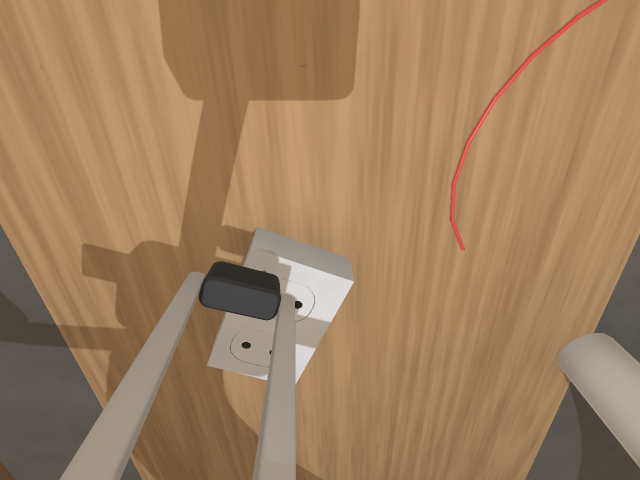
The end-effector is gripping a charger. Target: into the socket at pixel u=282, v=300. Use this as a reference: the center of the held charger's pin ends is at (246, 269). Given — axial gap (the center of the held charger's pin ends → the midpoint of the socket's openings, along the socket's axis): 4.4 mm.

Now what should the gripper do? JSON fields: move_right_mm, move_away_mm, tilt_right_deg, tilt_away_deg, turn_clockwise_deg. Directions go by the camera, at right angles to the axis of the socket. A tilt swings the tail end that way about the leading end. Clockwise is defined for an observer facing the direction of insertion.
{"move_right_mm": 23.2, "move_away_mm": 21.2, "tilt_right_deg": -3, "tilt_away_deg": 17, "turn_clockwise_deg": 4}
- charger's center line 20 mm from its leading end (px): (244, 282)
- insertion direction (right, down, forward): [-0.04, -0.48, 0.88]
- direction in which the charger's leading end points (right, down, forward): [-0.15, -0.22, 0.96]
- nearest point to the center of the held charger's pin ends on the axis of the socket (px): (282, 305)
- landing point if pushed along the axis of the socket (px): (248, 265)
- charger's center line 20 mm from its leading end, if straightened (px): (240, 292)
